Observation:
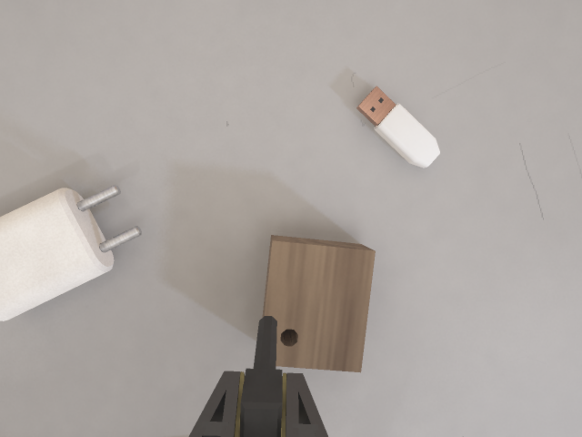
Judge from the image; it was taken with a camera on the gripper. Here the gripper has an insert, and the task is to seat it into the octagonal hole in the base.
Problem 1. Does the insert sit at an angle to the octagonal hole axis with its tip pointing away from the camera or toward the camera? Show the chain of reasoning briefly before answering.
Tip at (268, 324)
50 mm back along its center line: (260, 421)
If it were straight, that would be at (271, 391)
The difference has a component of 29.4 px away from the camera
At about 4.06 px/mm, that's 29.4 / 4.06 = 7.2 mm
Its rear end leans asin(7.2 / 50) = 8° that way, so its tip points toward the camera
So: Toward

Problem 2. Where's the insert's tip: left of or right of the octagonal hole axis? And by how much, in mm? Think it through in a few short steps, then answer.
Tip at (268, 324), octagonal hole at (289, 337)
Gap along the axis ≈ 14.8 mm
Pushed straight in, it lands at (267, 312)
Its miss has a component of 18.5 px left
Scale that way ≈ 2.51 px/mm
Offset = 18.5 / 2.51 = 7.4 mm
So: 7.4 mm left

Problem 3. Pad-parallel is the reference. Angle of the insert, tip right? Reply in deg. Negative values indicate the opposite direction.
0

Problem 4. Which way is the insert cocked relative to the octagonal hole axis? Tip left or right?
Right

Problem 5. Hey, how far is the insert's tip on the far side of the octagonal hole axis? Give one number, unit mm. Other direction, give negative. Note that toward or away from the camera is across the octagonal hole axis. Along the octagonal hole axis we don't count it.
-11.5

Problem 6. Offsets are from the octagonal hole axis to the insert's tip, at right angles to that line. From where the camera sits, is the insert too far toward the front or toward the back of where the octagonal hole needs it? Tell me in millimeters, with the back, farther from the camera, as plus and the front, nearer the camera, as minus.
-11.5 mm

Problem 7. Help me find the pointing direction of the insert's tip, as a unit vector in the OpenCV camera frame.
[-0.02, -0.21, 0.98]
